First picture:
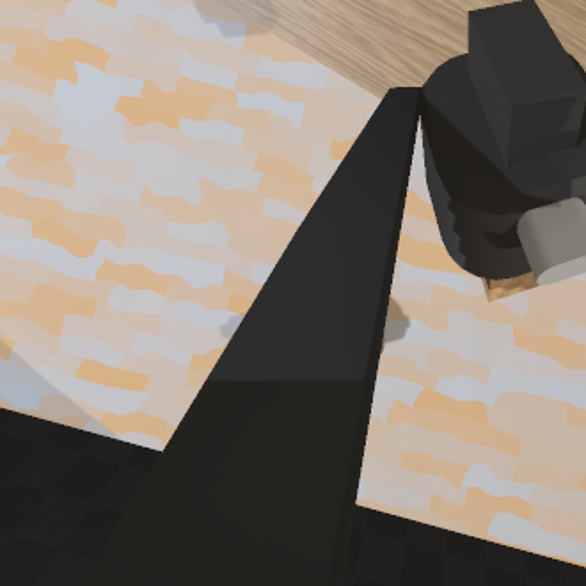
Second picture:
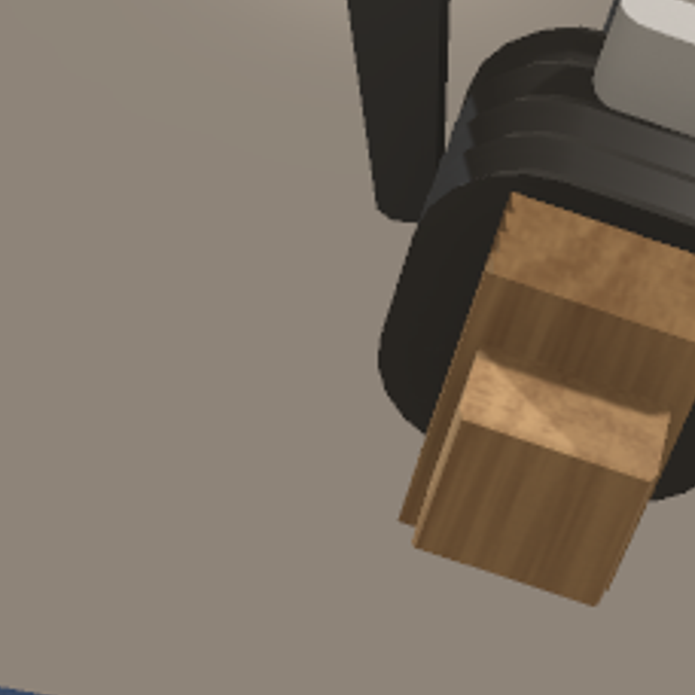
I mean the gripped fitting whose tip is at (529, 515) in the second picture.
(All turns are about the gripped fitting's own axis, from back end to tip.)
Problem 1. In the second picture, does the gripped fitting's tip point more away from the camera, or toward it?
Toward
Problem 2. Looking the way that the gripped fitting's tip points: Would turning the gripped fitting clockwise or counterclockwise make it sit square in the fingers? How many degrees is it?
17° clockwise
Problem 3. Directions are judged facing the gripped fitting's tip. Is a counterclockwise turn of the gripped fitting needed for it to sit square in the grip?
Yes
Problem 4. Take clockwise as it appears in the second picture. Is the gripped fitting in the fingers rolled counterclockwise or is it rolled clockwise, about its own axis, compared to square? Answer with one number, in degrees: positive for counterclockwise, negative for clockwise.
-17
